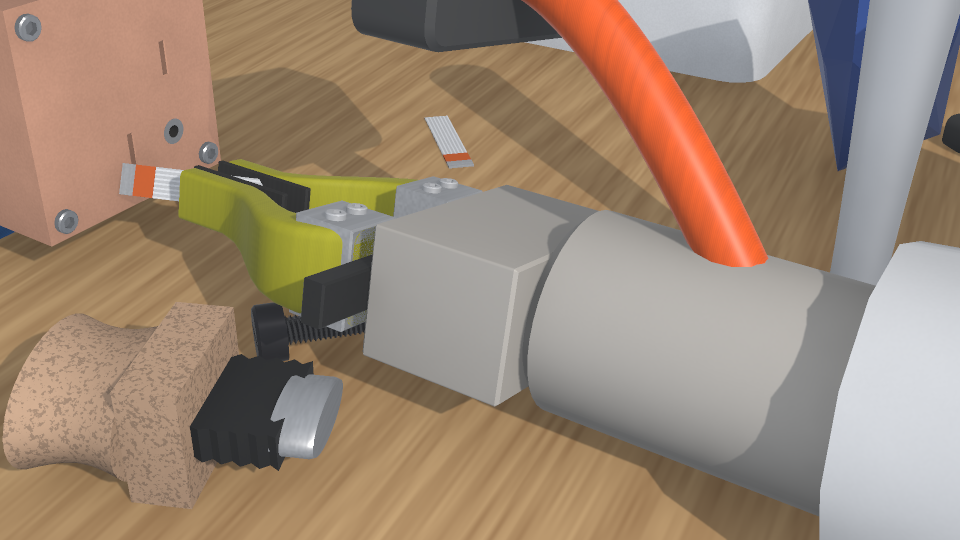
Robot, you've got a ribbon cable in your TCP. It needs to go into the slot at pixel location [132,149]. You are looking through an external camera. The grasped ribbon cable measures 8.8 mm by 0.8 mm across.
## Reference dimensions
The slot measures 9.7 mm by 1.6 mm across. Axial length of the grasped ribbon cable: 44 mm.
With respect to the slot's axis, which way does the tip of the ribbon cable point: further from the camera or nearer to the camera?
nearer

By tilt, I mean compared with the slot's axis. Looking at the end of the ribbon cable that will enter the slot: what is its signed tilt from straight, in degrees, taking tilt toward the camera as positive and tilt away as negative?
17.9°

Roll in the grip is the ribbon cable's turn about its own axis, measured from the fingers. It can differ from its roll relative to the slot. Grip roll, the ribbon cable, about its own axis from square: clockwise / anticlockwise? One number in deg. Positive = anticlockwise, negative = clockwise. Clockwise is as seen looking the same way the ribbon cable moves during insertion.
-16.6

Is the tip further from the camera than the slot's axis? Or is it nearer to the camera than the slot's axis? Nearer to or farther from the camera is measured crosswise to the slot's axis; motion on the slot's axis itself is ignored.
nearer

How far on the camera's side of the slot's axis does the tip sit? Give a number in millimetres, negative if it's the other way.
1.8

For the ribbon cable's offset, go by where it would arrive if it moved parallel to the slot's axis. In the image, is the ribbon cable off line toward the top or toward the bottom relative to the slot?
Toward the bottom

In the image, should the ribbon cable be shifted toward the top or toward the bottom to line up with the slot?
Toward the top

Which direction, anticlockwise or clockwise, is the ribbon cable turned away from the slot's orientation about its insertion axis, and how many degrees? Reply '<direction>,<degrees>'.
clockwise,30.3

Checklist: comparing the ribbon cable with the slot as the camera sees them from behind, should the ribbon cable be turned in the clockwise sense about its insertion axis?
No

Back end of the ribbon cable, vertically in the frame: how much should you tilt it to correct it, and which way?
11.5°, down

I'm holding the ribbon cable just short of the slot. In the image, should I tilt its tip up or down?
Up
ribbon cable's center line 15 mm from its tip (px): [171, 184]
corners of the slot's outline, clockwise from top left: [127, 135], [132, 133], [137, 164], [132, 166]
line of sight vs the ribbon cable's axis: 62.8 deg
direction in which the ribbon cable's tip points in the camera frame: [-0.98, -0.12, 0.16]
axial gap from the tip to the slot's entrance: 1.5 mm
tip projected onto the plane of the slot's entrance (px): [117, 177]
